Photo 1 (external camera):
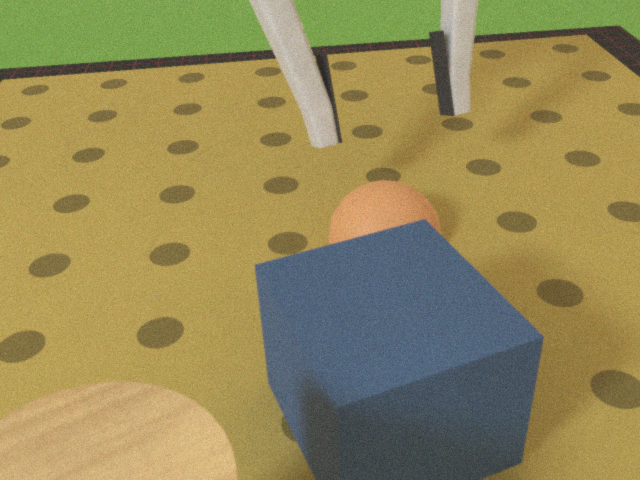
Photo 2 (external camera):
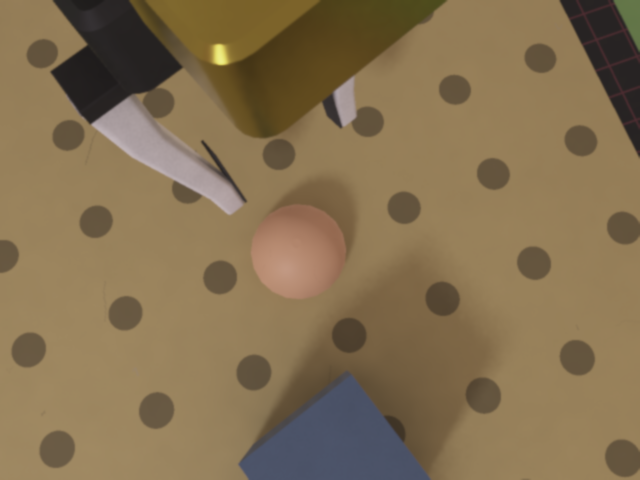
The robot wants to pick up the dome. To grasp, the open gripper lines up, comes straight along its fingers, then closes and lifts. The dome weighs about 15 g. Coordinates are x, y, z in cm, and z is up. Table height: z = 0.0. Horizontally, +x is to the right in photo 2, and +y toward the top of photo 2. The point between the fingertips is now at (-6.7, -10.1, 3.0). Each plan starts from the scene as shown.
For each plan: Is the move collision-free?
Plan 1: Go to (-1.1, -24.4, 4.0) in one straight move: No
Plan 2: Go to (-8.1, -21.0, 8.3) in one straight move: Yes
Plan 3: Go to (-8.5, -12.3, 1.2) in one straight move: Yes
